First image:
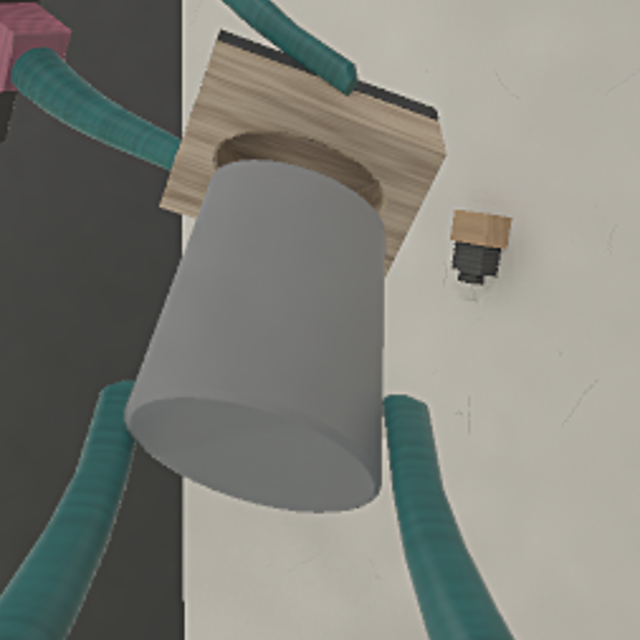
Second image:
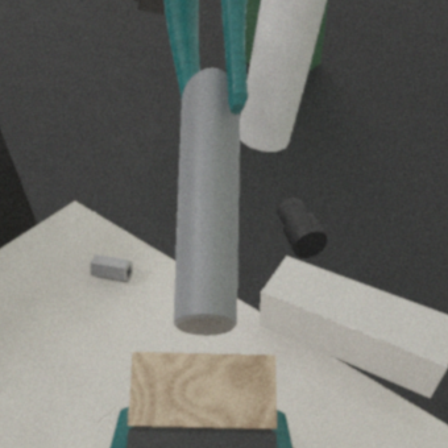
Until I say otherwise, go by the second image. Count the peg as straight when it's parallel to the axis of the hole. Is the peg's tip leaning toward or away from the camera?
It's leaning away from the camera.
